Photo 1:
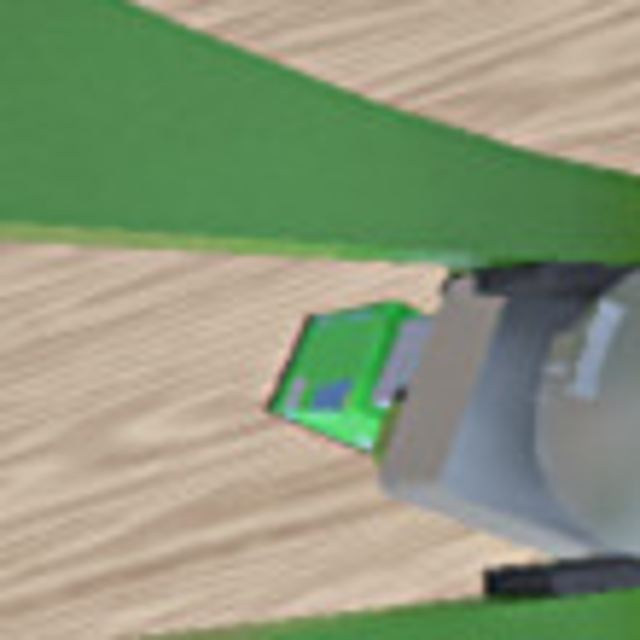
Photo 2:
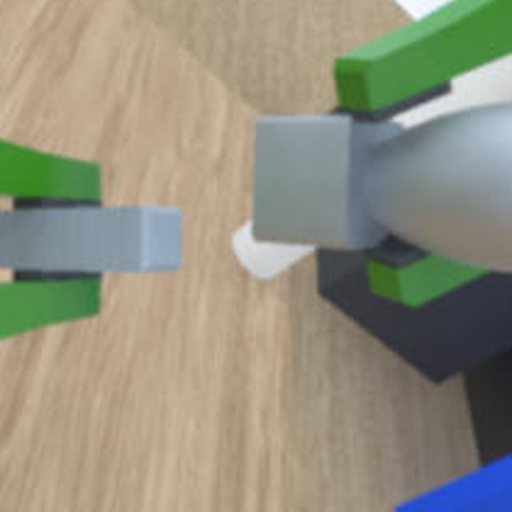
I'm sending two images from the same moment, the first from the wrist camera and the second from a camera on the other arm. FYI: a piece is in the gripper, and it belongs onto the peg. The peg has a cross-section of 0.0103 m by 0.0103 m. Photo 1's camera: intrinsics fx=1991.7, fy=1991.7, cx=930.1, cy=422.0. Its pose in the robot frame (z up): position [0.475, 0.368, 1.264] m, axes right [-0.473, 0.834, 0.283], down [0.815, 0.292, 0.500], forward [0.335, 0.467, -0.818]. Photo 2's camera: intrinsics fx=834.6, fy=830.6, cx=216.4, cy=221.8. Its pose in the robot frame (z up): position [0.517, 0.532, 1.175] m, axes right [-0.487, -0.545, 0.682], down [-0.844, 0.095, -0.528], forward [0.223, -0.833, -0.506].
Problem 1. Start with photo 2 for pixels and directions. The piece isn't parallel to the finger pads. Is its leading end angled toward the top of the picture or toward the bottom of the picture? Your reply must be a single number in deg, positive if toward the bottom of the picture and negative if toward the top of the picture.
-1

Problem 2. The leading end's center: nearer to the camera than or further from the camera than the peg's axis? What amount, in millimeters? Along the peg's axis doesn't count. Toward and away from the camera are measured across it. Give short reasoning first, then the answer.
Photo 2: leading end at [285, 180], peg at [166, 239]
Photo 1: leading end at [514, 422], peg at [585, 368]
Let g be the gap along the axis, d the offset away from photo 2's camera, and s the offset downward in photo 2
s ≈ -8.9 mm
In photo 2 it looks 18.7 mm out along the axis: 0.8 g + 0.6 d + 0.03 s = 18.7
In photo 1 it looks -6.0 mm out along the axis: 0.33 g - 0.85 d + 0.4 s = -6.0
Solving: g = 16.7 mm, d = 9.4 mm
Answer: further, 9.4 mm

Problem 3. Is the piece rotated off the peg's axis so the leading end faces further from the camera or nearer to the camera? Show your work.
If it were straight, the piece would be seen about 61° from end-on
It's seen about 59° from end-on
Its tail end leans 61 - 59 = 2° nearer to the camera, so its leading end points further from the camera
Answer: further

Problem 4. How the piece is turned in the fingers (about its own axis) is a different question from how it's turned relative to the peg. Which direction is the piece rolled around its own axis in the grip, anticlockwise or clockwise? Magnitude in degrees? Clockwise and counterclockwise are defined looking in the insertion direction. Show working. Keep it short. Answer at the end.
Across its leading end, its midline runs from [283, 239] to [287, 120]
Square in the fingers, that would run from [294, 234] to [274, 123]
So it's rolled about 23° clockwise
Answer: clockwise, 23 degrees

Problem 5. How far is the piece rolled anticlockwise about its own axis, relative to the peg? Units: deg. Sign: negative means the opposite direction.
2
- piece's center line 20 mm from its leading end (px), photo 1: [614, 412]
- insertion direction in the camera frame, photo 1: [-0.49, 0.00, 0.87]
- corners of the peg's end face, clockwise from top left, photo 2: [149, 212], [181, 213], [181, 265], [149, 266]
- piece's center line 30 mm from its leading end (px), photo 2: [473, 185]
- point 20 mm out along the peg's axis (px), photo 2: [276, 239]
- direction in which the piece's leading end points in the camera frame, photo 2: [-0.81, -0.05, 0.59]
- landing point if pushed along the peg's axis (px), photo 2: [198, 184]
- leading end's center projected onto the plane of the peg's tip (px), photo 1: [458, 422]

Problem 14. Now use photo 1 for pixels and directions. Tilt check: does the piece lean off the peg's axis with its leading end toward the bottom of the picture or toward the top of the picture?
down
